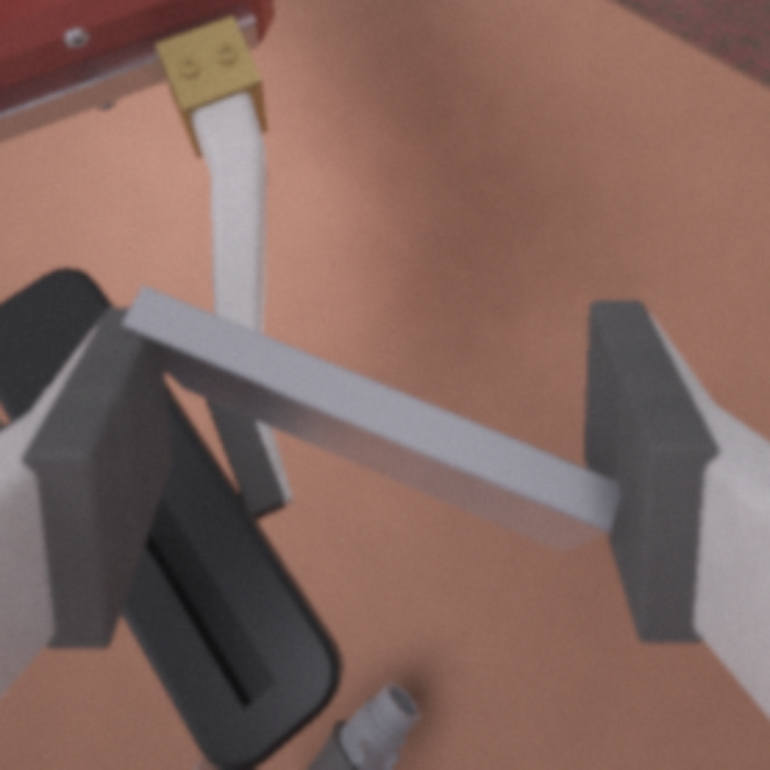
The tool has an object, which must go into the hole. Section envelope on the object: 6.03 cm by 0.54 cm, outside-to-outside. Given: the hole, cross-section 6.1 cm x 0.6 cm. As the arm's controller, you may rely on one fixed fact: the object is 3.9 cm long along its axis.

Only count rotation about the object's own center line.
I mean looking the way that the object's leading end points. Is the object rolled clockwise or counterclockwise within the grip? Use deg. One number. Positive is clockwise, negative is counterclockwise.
23
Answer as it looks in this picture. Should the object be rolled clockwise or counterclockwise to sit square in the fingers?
counterclockwise
